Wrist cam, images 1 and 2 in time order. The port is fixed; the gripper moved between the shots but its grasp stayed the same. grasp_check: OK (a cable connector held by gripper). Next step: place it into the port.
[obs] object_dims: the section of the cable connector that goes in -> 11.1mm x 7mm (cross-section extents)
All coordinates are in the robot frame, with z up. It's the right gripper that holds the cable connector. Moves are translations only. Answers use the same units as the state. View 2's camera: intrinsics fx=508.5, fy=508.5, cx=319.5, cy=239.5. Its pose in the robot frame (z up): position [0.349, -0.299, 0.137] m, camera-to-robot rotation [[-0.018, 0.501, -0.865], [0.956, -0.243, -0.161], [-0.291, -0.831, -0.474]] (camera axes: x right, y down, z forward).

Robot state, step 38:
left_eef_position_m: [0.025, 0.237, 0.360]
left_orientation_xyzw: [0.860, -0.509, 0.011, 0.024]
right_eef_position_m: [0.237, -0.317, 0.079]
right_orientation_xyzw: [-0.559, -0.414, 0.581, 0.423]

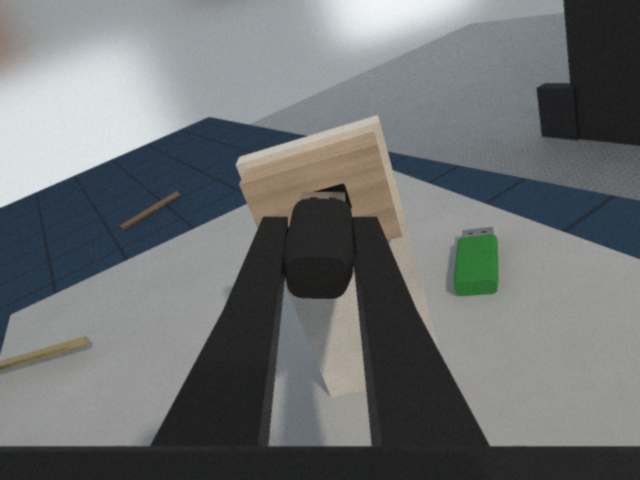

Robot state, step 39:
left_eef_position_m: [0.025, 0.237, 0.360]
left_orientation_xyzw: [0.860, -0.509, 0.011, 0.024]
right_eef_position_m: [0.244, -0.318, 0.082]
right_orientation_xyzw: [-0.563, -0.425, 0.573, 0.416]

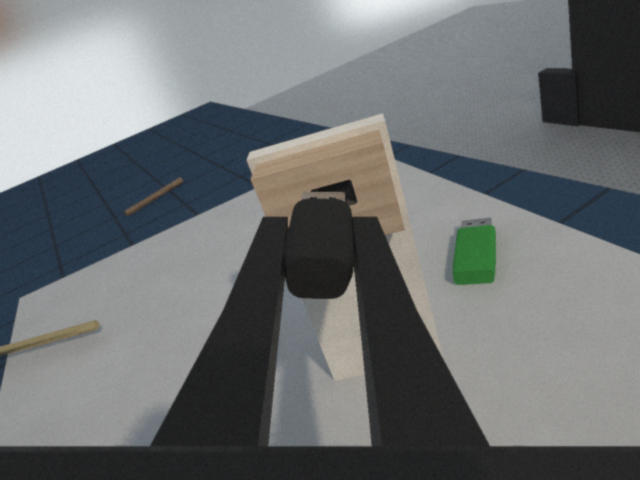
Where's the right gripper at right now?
[0.244, -0.318, 0.082]
